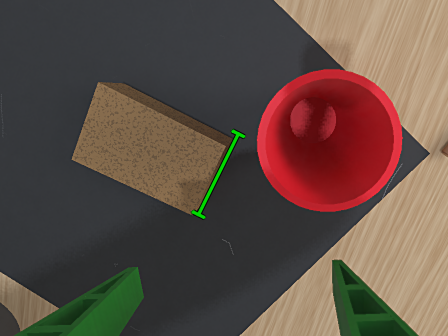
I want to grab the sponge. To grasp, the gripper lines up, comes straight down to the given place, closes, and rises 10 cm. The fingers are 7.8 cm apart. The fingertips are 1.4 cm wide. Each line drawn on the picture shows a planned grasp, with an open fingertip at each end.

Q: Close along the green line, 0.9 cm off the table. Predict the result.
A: It's held firmly, and lifts cleanly.
